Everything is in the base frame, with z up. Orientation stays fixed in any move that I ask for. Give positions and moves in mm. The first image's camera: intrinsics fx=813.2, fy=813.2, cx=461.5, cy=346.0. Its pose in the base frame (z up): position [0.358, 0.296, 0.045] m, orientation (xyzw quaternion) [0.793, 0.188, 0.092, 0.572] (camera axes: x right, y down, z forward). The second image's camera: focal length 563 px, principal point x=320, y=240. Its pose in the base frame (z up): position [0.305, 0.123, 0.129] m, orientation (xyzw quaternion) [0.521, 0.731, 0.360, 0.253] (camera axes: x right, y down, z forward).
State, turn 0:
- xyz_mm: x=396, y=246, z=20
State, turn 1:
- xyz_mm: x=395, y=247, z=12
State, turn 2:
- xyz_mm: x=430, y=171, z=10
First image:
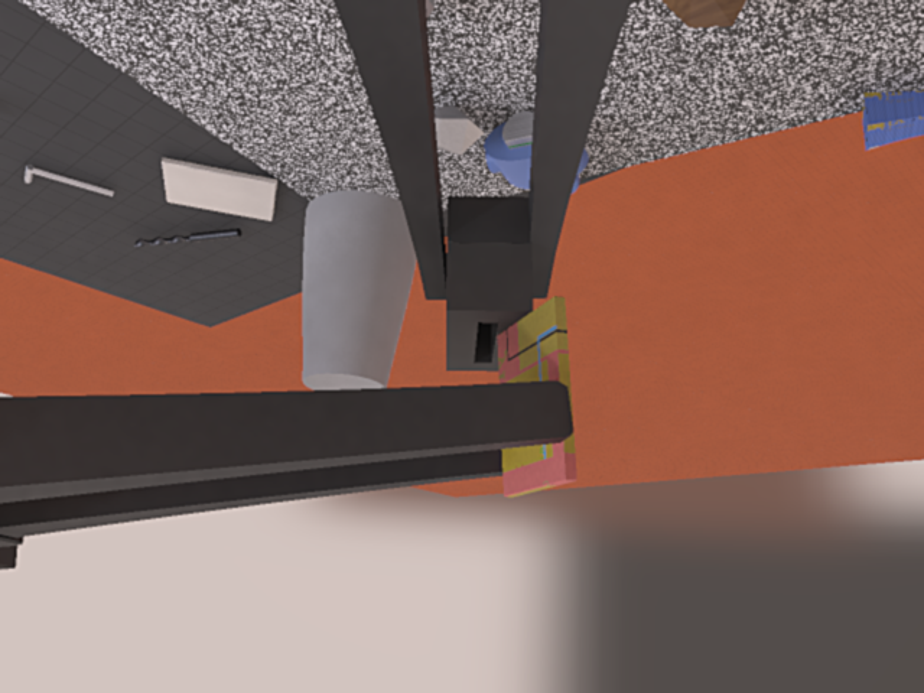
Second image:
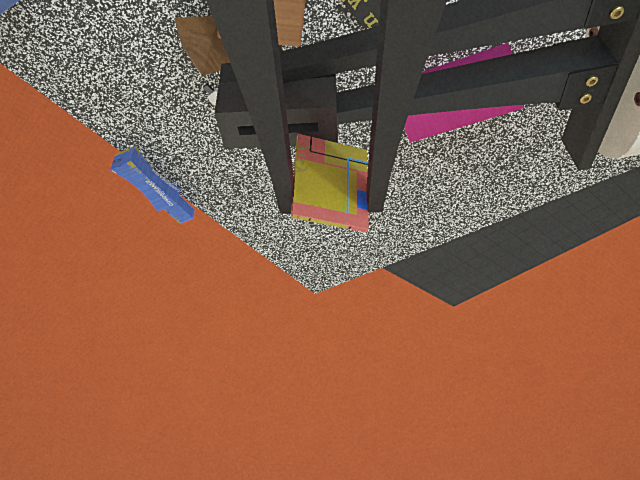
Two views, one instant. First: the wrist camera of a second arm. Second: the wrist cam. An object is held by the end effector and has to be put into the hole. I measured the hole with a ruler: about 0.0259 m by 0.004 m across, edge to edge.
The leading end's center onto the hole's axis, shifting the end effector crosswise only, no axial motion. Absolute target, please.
x=430, y=152, z=10
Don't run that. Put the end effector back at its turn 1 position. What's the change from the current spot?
x=-35, y=76, z=2
